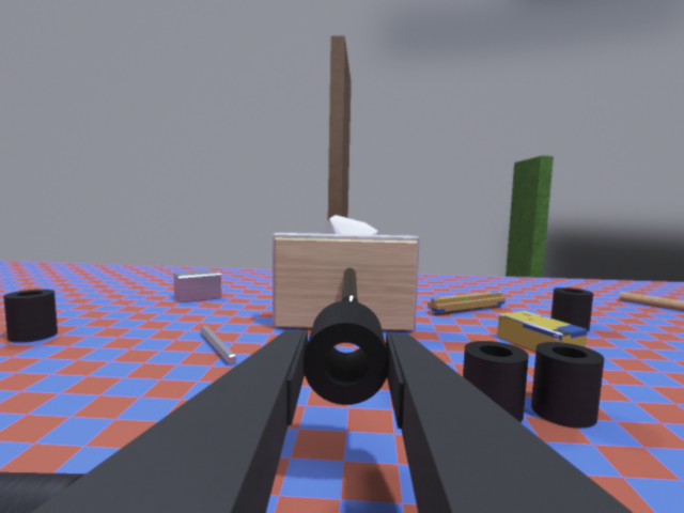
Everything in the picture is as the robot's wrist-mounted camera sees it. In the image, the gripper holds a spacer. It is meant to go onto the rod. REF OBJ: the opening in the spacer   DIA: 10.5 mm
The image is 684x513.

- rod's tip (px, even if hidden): (349, 305)

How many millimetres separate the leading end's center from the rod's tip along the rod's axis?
Can't tell exactly when looking along the axis: roughly 31 to 48 mm. A side view would settle it.

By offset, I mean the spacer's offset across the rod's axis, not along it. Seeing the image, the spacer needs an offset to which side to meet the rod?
The right

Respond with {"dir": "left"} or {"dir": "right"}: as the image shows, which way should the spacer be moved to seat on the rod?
{"dir": "right"}
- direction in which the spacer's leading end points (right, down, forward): [0.02, -0.14, 0.99]
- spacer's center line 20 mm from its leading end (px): (345, 362)

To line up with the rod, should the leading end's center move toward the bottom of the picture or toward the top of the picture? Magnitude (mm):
0 mm
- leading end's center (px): (346, 334)

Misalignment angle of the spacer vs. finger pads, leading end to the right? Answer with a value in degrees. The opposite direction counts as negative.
0.2
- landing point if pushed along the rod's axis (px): (347, 304)
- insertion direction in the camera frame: [0.02, -0.14, 0.99]
